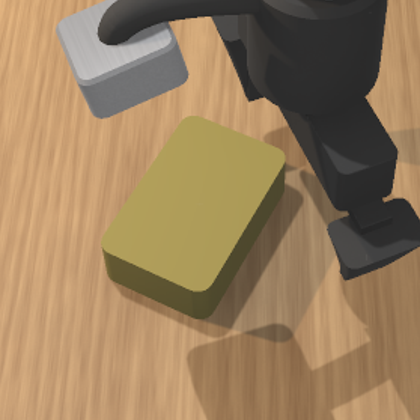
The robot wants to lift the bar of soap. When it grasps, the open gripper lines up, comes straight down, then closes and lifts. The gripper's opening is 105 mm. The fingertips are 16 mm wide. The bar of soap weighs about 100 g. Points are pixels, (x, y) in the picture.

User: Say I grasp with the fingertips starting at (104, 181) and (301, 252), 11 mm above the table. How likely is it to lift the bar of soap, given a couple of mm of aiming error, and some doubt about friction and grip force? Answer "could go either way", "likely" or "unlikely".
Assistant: likely
